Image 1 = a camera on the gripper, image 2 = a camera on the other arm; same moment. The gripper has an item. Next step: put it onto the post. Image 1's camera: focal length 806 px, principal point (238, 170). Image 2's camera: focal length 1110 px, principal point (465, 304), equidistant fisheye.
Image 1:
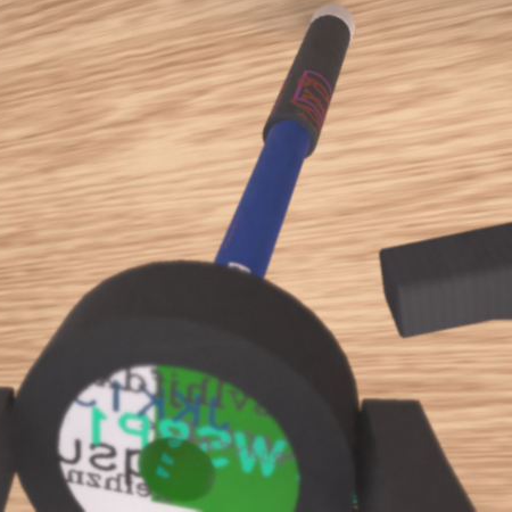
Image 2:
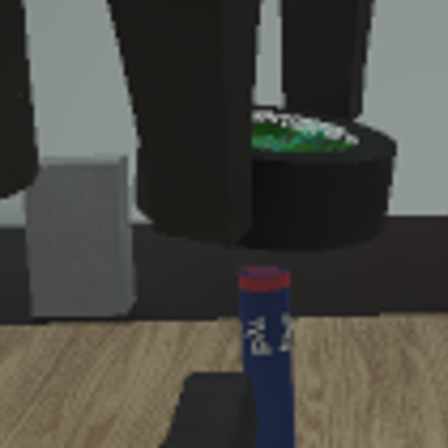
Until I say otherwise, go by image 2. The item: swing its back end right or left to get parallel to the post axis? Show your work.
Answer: Leading end at (259, 211)
10 mm back along its center line: (266, 153)
If it were straight, that would be at (258, 152)
The difference has a component of 8.1 px right
At about 6.1 px/mm, that's 8.1 / 6.1 = 1.3 mm
Its back end leans asin(1.3 / 10) = 7° that way, so its leading end points left
So: left

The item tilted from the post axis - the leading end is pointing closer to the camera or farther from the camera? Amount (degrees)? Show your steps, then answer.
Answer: If it were straight, the item would be seen about 80° from end-on
It's seen about 74° from end-on
Its back end leans 80 - 74 = 6° closer to the camera, so its leading end points farther from the camera
So: farther, 6°

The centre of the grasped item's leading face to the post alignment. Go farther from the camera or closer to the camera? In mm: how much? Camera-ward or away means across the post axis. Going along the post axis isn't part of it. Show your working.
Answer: Image 2: leading end at (259, 211), post at (263, 271)
Image 1: leading end at (202, 395), post at (211, 341)
Let g be the gap along the axis, d the offset away from image 2's camera, and s the offset to the right in image 2
s ≈ -0.3 mm
In image 2 it looks 10.0 mm out along the axis: 0.97 g + 0.22 d = 10.0
In image 1 it looks 1.4 mm across the axis (right is positive): -0.79 d - 0.61 s = 1.4
Solving: g = 10.7 mm, d = -1.5 mm
So: farther, 1.5 mm

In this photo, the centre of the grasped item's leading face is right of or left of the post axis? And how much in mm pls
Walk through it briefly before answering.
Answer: Leading end at (259, 211), post at (263, 271)
Gap along the axis ≈ 10.6 mm
Pushed straight on, it lands at (261, 273)
Its miss has a component of 1.8 px left
Scale that way ≈ 5.92 px/mm
Offset = 1.8 / 5.92 = 0.3 mm
So: left, 0.3 mm
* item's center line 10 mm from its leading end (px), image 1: (184, 446)
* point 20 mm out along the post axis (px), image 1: (169, 450)
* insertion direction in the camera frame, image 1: [0.24, -0.51, 0.83]
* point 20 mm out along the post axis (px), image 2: (260, 154)
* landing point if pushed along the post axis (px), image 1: (222, 341)

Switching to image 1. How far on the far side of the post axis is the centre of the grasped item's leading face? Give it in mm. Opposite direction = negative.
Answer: -0.7

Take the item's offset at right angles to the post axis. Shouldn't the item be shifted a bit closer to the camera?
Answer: No
